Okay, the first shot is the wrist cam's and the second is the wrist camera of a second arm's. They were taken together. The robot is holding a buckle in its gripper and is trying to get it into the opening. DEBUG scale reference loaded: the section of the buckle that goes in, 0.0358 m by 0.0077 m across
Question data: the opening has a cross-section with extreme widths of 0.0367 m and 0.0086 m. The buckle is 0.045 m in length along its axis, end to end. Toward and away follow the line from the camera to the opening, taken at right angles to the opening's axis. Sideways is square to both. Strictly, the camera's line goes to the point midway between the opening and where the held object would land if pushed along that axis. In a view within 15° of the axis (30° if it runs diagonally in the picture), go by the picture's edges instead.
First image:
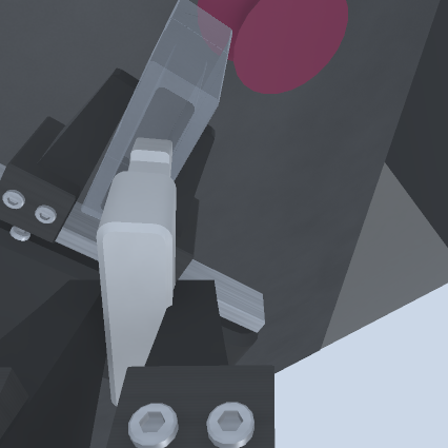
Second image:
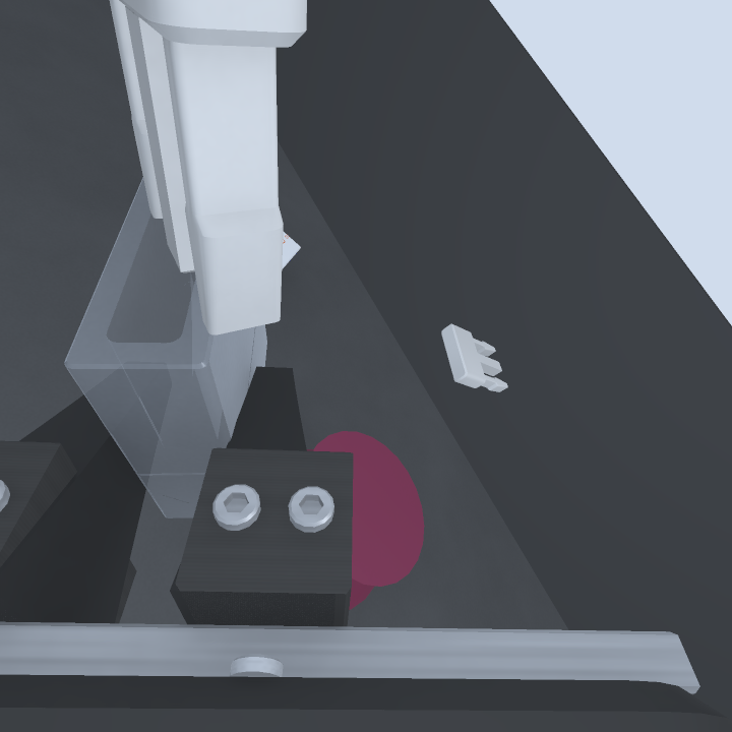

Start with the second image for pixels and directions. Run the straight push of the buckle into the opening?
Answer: Not yet. Tilt the buckle's rear end 6 deg left and 10 deg to the near side, pivoting on its leading end. Roll it 25 deg clockwise, as seen from its rear end. Move the buckle 3.7 mm left and 8.9 mm to the far side. Then guide it straight in.
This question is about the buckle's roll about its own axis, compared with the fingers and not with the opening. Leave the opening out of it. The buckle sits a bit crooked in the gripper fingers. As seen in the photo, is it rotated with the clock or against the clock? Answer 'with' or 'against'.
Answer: with
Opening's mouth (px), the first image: (144, 161)
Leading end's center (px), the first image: (155, 205)
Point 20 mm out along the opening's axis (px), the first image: (124, 214)
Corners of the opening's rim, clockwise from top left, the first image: (158, 84), (197, 106), (132, 223), (98, 208)
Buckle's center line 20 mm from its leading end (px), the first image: (149, 250)
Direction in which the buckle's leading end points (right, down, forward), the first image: [-0.18, -0.58, 0.79]
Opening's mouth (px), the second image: (172, 243)
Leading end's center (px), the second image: (206, 256)
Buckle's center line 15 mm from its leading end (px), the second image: (190, 128)
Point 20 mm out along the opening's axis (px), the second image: (127, 90)
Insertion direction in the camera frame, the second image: [-0.07, 0.62, 0.78]
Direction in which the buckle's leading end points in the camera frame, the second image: [-0.10, 0.76, 0.65]
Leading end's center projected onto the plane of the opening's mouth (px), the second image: (211, 279)
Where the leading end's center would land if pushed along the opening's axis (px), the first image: (157, 196)
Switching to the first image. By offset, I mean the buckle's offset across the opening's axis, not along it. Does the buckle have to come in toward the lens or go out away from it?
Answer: in
